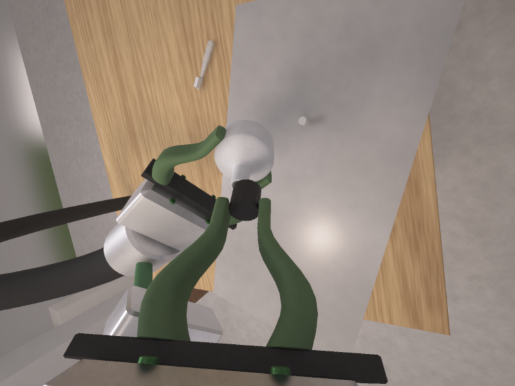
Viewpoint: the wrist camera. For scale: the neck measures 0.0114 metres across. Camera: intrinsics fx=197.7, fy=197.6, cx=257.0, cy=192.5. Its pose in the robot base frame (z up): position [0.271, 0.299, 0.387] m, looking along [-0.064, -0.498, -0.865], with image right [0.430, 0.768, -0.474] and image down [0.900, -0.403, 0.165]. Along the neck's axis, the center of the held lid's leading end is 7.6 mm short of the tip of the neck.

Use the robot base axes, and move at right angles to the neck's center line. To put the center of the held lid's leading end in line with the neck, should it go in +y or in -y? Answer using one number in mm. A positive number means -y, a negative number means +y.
8
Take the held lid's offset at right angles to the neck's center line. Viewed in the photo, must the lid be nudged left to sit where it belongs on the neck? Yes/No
Yes
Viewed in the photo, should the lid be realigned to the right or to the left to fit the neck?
Left
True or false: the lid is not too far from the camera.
True
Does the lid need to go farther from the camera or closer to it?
Farther from the camera, by 6 mm.
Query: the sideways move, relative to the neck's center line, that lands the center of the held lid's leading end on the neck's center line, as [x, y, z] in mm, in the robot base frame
[0.0, -7.9, 0.0]
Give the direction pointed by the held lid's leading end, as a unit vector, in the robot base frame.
[-0.66, 0.01, -0.75]
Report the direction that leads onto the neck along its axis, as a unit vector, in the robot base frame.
[-0.67, 0.00, -0.74]
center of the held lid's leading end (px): (247, 189)
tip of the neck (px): (239, 186)
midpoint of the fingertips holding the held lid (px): (244, 205)
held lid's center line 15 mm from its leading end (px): (244, 209)
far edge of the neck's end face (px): (238, 192)
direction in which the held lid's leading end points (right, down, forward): [0.08, -0.72, 0.69]
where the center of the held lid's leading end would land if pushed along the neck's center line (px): (248, 180)
